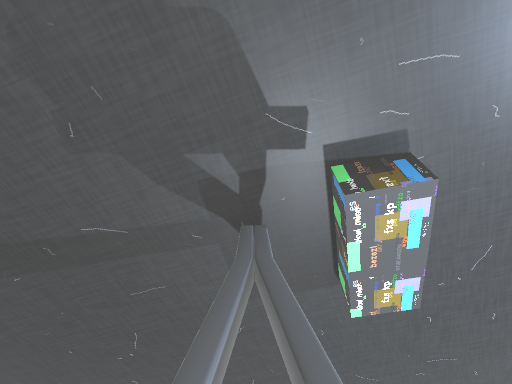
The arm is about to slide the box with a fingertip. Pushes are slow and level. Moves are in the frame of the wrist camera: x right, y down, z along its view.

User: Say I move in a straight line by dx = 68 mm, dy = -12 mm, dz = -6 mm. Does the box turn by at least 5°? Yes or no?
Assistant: Yes
